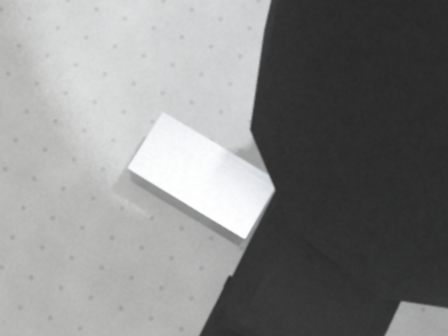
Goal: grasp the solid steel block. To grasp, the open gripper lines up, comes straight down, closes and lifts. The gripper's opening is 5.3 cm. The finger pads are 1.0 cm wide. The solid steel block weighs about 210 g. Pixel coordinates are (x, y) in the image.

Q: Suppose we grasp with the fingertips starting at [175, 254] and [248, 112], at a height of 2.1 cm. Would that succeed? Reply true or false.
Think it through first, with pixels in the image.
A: Way in: clear.
The fingers overlap it by 0.7 cm from their tips.
Width at the pads: 2.1 cm
Once gripped, the pads press on it head-on.
Weight: about 210 g
Center of mass: [202, 181], 0.4 cm horizontally from the middle of where it's gripped
The pads can hold that.
Answer: true
